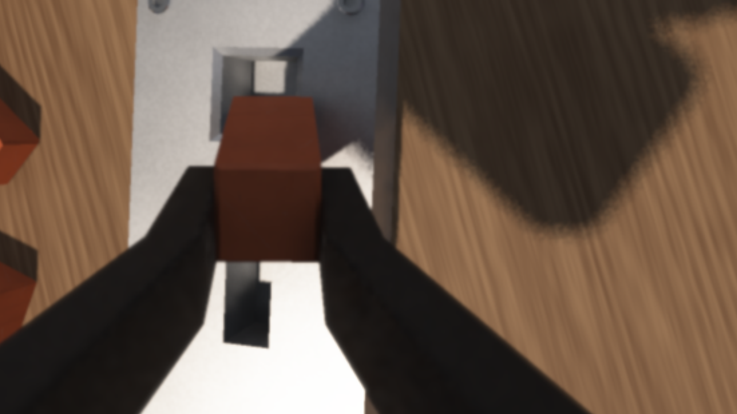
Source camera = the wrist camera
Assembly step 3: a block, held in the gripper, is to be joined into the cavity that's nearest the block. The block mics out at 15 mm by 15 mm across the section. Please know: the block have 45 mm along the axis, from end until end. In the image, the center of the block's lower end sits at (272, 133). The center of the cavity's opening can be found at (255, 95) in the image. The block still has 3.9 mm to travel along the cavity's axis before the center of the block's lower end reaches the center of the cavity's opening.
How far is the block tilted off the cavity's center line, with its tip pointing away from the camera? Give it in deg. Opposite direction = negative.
19
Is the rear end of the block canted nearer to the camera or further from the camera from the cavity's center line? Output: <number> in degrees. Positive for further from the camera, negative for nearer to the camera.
-19
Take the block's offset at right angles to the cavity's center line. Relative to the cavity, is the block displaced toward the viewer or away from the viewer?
Toward the viewer
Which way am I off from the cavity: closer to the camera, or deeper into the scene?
Closer to the camera.
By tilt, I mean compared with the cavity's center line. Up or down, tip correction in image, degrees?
Down 14°
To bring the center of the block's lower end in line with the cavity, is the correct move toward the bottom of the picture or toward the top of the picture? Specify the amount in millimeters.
7 mm up
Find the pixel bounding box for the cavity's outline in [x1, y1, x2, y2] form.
[216, 54, 295, 137]
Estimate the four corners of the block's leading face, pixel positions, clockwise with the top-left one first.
(237, 98), (308, 99), (307, 166), (237, 166)
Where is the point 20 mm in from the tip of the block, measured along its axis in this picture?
(270, 163)
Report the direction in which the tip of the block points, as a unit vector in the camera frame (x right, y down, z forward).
[-0.02, -0.25, 0.97]
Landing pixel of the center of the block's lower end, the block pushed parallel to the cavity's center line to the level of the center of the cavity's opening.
(279, 132)
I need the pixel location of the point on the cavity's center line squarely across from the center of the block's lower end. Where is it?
(248, 94)
